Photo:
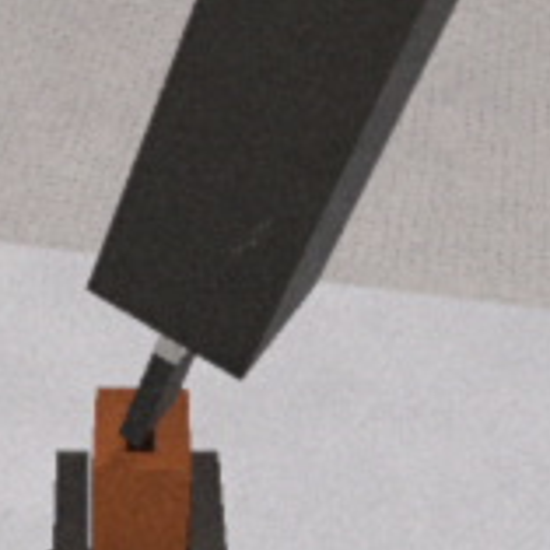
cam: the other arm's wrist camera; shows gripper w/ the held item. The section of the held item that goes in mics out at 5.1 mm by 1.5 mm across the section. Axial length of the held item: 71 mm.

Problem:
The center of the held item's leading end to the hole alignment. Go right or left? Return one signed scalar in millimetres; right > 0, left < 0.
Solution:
-0.2
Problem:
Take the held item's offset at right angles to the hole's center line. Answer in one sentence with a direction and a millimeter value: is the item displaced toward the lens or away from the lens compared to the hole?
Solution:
It is displaced 2.8 mm toward the lens.
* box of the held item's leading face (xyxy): [116, 392, 173, 449]
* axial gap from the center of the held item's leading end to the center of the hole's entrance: 2.3 mm
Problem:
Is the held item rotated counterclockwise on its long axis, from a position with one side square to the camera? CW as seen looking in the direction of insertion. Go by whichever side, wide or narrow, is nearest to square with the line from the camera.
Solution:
no
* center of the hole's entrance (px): x=141, y=426
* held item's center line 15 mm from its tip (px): x=224, y=241
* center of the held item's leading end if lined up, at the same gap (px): x=142, y=396
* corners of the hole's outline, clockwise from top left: x=127, y=403, x=157, y=404, x=157, y=450, x=125, y=450
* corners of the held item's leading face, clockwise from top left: x=152, y=392, x=173, y=404, x=137, y=449, x=116, y=436
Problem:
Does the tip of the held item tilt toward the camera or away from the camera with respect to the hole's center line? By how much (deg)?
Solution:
away, 13 deg
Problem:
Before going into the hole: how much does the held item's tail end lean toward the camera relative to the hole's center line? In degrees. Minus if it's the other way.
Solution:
13
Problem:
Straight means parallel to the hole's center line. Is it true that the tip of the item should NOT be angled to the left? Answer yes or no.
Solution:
yes
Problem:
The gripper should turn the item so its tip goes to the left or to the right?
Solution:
So the tip goes to the right.
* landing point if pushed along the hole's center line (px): x=144, y=450
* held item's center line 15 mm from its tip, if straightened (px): x=153, y=200
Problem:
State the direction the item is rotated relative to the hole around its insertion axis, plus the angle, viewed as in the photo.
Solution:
clockwise, 25°
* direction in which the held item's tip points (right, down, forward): [-0.27, 0.66, 0.70]
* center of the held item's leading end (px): x=145, y=420
